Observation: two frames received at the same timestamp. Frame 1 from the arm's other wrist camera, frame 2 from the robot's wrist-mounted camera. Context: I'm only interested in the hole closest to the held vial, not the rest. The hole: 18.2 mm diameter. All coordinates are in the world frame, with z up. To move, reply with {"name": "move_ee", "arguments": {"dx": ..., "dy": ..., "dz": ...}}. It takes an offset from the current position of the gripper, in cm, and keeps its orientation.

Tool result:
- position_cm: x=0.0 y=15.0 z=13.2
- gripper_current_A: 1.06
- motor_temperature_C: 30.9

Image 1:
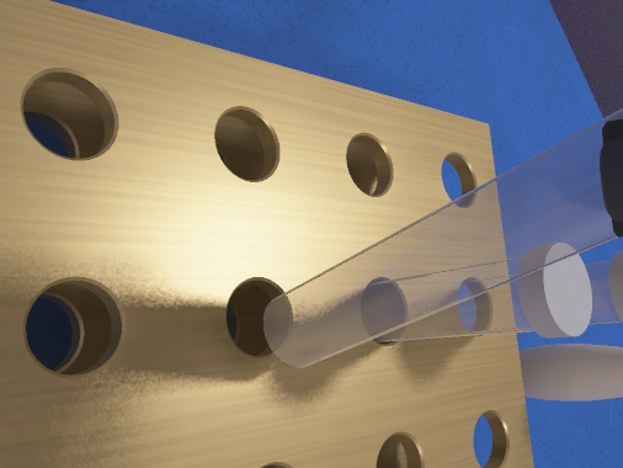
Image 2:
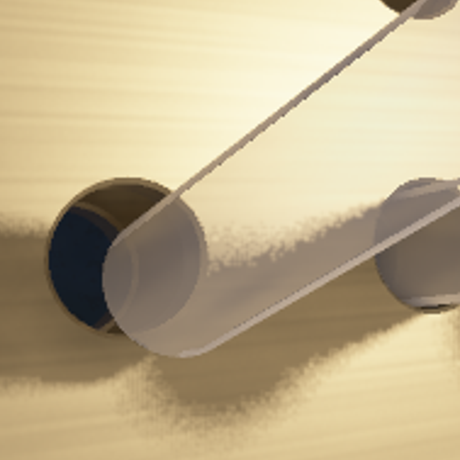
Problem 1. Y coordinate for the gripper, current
15.0 cm
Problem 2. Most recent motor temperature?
30.9 C
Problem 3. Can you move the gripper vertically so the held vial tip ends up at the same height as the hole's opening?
{"name": "move_ee", "arguments": {"dx": 0.0, "dy": 0.0, "dz": -0.9}}
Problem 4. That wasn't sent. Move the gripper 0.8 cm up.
{"name": "move_ee", "arguments": {"dx": 0.0, "dy": 0.0, "dz": 0.8}}
